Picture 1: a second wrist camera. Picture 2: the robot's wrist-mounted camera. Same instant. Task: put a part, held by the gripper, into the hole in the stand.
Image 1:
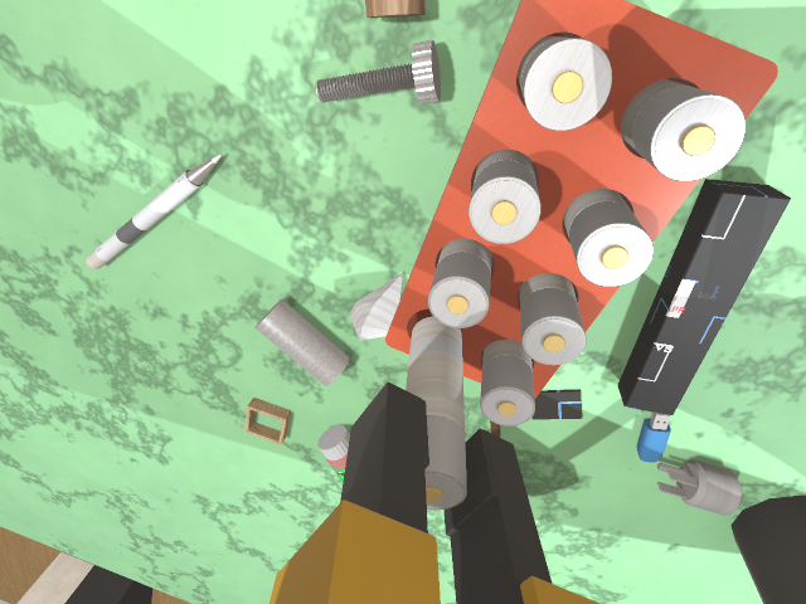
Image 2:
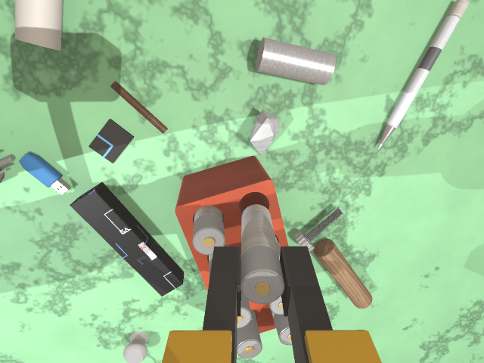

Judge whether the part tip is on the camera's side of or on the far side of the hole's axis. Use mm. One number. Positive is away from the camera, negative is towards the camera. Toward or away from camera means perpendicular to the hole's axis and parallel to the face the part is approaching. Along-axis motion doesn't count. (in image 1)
-4.4
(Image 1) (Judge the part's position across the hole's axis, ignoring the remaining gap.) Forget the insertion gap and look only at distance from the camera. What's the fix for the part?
Move it away from the camera.
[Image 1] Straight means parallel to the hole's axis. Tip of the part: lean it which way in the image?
Right
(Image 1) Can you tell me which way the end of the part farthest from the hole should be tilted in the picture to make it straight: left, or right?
Left
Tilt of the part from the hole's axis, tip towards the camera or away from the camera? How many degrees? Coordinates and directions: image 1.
4 degrees towards
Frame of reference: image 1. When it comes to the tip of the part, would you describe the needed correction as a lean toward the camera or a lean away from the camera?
Away
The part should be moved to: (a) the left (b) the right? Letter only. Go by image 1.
a
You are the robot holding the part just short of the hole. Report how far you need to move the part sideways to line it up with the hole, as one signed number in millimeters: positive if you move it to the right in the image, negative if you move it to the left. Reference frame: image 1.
-1.9 mm
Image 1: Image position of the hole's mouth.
(432, 331)
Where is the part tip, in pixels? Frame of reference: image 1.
(436, 335)
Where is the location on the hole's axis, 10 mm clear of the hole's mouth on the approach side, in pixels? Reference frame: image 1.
(429, 344)
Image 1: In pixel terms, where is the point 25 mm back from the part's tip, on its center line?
(435, 378)
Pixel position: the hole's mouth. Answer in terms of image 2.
(254, 206)
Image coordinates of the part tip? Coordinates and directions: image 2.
(256, 217)
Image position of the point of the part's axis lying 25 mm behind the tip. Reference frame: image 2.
(257, 235)
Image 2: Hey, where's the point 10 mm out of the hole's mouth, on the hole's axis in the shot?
(256, 212)
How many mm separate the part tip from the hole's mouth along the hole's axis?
8.1 mm
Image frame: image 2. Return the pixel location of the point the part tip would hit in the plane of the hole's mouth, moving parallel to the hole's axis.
(254, 212)
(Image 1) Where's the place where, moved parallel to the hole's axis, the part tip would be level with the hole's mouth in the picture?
(439, 324)
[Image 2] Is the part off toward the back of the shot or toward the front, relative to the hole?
Toward the back
